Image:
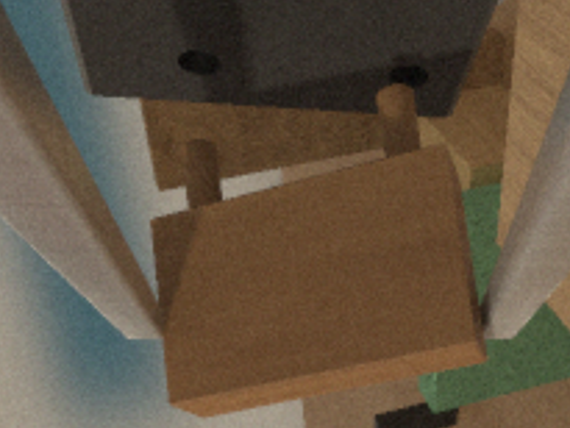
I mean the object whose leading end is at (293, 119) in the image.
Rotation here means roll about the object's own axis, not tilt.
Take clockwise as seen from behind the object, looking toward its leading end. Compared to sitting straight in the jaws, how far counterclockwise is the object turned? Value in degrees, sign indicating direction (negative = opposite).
16.7
